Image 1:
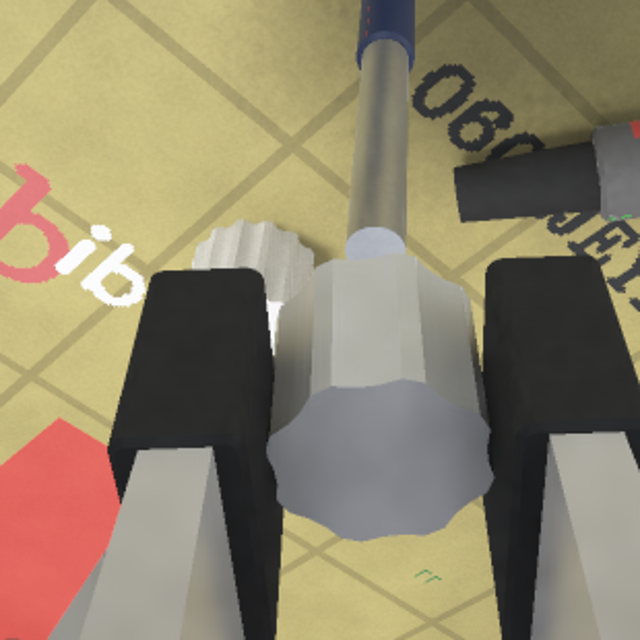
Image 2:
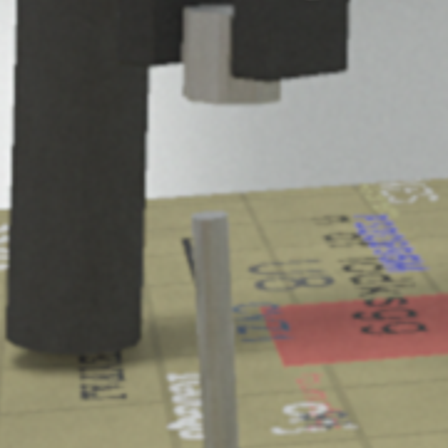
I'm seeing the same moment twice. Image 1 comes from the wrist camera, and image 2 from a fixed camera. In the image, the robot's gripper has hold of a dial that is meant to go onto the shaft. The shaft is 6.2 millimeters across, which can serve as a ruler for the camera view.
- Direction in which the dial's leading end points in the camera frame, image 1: [-0.02, -0.58, 0.81]

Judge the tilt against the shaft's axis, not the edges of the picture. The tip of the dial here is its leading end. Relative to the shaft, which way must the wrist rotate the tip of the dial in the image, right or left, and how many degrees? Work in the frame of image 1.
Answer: Right, 3 degrees

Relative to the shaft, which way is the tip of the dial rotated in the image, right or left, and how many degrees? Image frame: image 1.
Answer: Left, 3 degrees
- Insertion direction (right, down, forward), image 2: [0.05, 1.00, 0.05]
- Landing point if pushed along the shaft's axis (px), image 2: [236, 208]
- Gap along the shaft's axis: 19.0 mm
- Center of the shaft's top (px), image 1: [375, 251]

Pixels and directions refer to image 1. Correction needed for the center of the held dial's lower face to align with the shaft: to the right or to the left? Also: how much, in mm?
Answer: Left, 0.4 mm

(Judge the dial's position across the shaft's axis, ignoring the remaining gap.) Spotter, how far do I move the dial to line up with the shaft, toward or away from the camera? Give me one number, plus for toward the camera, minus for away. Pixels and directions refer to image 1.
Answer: -6.3 mm

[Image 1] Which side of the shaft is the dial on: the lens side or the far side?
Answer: the lens side
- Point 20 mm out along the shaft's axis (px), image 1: [368, 392]
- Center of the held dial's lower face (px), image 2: [231, 99]
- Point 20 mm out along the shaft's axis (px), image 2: [203, 98]
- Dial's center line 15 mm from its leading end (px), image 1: [380, 461]
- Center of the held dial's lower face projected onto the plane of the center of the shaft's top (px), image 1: [382, 200]
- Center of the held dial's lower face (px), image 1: [376, 331]
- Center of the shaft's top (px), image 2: [209, 215]

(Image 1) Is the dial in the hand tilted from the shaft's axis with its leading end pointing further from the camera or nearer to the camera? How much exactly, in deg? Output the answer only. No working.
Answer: Further, 3°

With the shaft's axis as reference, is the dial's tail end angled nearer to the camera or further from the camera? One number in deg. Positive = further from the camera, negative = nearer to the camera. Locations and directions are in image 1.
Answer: -3

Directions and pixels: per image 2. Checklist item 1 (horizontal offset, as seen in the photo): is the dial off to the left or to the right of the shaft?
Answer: Right

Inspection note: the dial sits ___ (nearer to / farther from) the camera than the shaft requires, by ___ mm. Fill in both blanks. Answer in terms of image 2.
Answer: Farther from, 4.3 mm
